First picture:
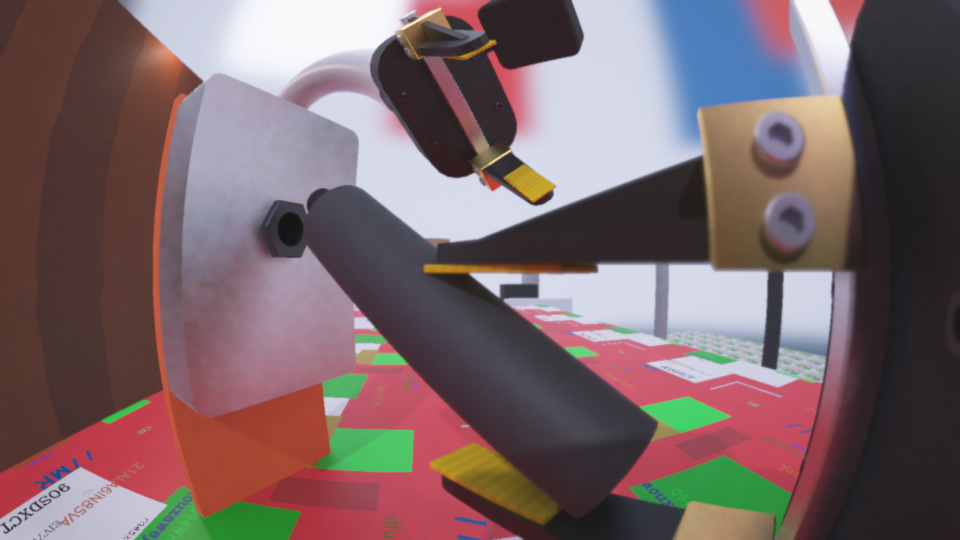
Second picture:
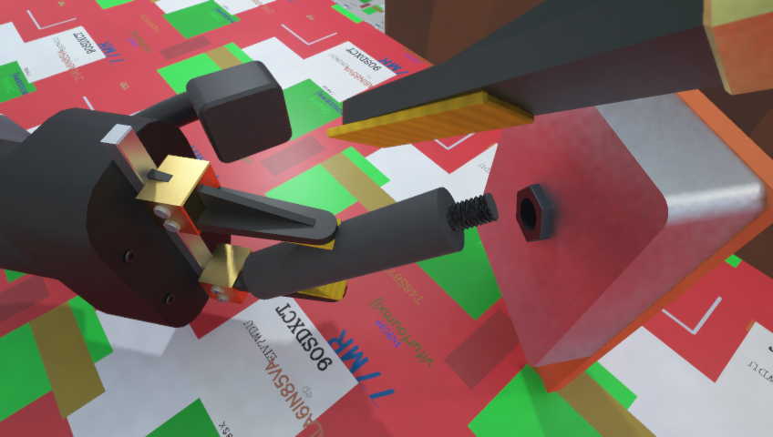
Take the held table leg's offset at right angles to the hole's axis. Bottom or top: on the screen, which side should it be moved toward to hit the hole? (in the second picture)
bottom

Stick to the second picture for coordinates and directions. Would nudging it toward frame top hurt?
Yes

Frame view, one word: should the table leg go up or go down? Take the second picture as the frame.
down

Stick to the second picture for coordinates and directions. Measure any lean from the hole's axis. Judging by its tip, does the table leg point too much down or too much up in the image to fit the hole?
up

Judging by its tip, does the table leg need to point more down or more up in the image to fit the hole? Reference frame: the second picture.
down

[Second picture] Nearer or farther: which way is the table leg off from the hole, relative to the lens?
Nearer

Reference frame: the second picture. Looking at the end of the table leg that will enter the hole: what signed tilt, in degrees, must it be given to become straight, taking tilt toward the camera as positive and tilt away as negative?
-33°
